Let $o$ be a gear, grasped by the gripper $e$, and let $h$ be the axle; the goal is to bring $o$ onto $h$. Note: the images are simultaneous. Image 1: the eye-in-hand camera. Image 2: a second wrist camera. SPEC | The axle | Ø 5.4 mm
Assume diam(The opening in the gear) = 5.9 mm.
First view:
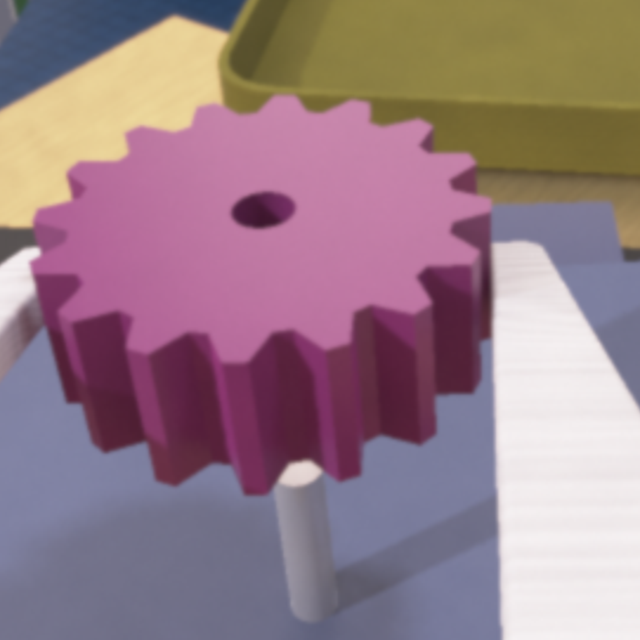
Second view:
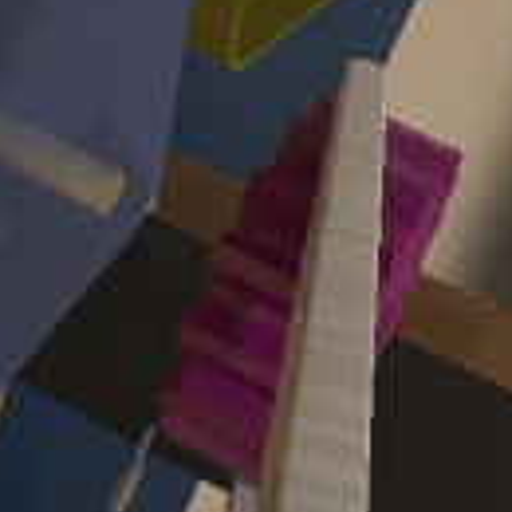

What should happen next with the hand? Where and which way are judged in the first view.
It's lined up and straight, so push it straight on.
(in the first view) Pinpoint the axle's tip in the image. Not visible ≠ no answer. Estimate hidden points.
[297, 466]
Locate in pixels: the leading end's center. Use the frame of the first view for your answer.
[279, 336]
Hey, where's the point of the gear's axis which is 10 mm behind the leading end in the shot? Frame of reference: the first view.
[269, 254]
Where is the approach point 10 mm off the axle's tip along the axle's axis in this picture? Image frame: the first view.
[288, 397]
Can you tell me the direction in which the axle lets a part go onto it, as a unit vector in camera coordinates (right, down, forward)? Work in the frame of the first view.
[0.01, 0.81, 0.59]
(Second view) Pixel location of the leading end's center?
[254, 267]
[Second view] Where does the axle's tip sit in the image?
[111, 193]
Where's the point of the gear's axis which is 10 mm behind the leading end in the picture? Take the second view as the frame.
[337, 307]
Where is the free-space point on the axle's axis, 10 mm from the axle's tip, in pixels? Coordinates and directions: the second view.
[188, 232]
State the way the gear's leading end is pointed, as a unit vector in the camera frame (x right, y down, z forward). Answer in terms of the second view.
[-0.90, -0.43, 0.06]
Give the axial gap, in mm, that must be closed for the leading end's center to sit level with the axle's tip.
18.3 mm
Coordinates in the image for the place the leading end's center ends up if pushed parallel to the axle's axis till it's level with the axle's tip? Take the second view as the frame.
[110, 194]
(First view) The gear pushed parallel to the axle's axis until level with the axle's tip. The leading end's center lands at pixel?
[296, 468]
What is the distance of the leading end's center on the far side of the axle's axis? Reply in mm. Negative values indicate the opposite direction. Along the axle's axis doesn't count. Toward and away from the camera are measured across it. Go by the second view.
-0.1
